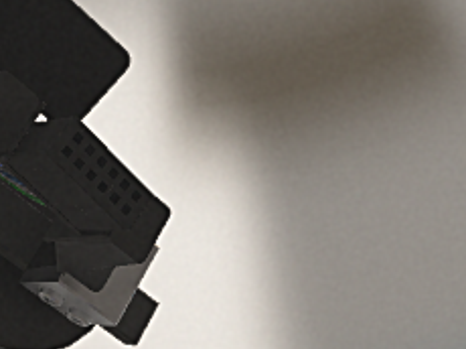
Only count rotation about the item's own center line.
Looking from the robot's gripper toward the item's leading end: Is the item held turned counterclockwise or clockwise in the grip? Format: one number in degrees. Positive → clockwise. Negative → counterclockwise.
-4.9
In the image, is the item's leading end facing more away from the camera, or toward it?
toward
